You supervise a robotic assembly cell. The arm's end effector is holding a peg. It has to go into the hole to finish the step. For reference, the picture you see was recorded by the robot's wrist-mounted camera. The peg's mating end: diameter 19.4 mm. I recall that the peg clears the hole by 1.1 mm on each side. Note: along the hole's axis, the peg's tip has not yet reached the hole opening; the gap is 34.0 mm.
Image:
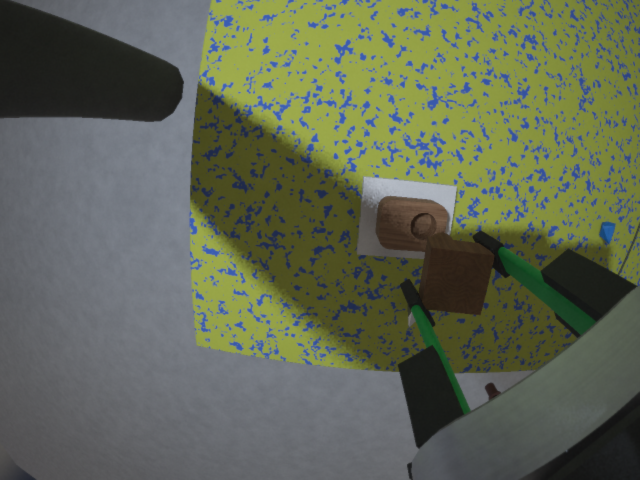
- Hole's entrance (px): (423, 226)
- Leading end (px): (440, 246)
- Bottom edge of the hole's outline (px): (422, 239)
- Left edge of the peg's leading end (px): (426, 245)
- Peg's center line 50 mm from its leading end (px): (451, 270)
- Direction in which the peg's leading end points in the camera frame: [0.23, -0.22, 0.95]
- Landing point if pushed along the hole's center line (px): (427, 233)
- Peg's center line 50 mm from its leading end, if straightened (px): (467, 273)

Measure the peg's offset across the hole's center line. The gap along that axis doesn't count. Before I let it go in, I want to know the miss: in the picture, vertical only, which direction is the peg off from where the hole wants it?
Down

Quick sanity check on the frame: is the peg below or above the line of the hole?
Below

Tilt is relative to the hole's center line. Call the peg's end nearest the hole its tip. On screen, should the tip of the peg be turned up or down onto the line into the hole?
up

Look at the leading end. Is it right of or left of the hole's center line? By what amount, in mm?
Right, 3.8 mm

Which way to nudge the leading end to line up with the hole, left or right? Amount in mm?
Left, 3.8 mm

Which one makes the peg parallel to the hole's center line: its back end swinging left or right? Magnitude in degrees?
Right, 11°
